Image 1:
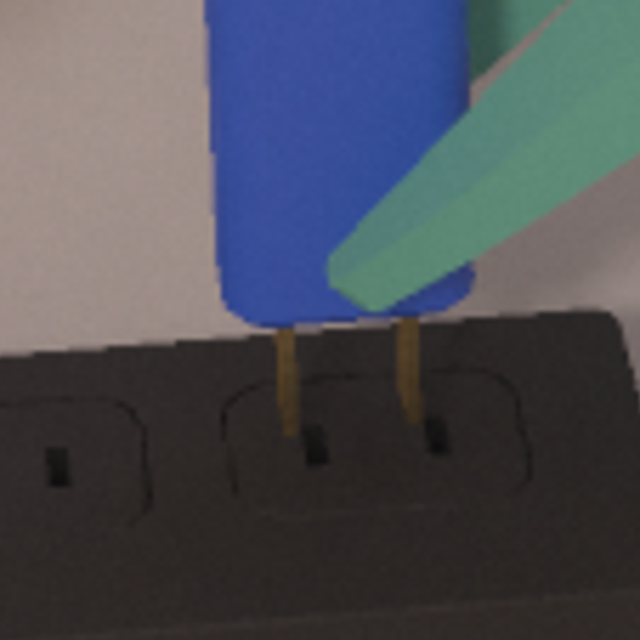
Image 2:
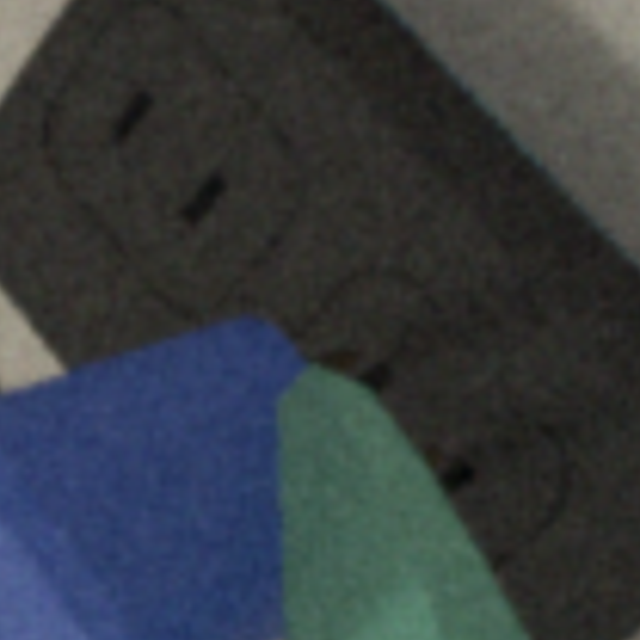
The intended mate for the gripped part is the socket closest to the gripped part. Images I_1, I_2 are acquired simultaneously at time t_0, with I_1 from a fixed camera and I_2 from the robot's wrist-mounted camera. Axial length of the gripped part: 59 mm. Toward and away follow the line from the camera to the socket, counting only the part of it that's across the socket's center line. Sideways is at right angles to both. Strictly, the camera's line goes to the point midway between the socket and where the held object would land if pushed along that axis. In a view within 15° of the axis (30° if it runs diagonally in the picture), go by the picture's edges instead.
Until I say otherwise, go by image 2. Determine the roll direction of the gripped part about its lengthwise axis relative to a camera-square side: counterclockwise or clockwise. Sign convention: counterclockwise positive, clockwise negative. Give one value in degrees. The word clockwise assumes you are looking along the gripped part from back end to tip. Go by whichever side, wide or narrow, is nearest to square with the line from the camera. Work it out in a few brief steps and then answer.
Across its tip, its midline runs from (332, 365) to (425, 474)
Square to the camera, that would run from (347, 354) to (409, 485)
So it's rolled about 18° counterclockwise
So: 18
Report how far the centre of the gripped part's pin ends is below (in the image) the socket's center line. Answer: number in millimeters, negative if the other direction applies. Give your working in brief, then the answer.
Tip at (378, 419), socket at (406, 436)
Gap along the axis ≈ 3.0 mm
Pushed straight in, it lands at (392, 412)
Its miss has a component of 27.2 px up in the image
Scale that way ≈ 10.07 px/mm
Offset = 27.2 / 10.07 = 2.7 mm
So: -2.7
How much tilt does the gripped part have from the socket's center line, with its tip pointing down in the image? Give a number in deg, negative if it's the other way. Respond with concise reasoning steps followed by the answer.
Tip at (378, 419)
50 mm back along its center line: (54, 566)
If it were straight, that would be at (57, 570)
The difference has a component of 5.3 px up in the image
At about 13.5 px/mm, that's 5.3 / 13.5 = 0.4 mm
Its back end leans asin(0.4 / 50) = 0° that way
So: 0
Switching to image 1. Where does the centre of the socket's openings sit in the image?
(376, 441)
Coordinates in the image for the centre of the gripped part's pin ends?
(349, 415)
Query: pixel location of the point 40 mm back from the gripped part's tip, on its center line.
(338, 81)
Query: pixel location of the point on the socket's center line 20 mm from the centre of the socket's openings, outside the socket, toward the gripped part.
(372, 276)
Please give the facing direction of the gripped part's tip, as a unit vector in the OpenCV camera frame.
[0.02, 0.91, 0.41]
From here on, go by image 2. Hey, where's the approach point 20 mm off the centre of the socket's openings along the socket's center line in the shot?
(303, 488)
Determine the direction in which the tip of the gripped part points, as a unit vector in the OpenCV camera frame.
[0.59, -0.14, 0.80]
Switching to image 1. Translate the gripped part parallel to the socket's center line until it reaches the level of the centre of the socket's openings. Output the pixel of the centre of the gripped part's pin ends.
(350, 439)
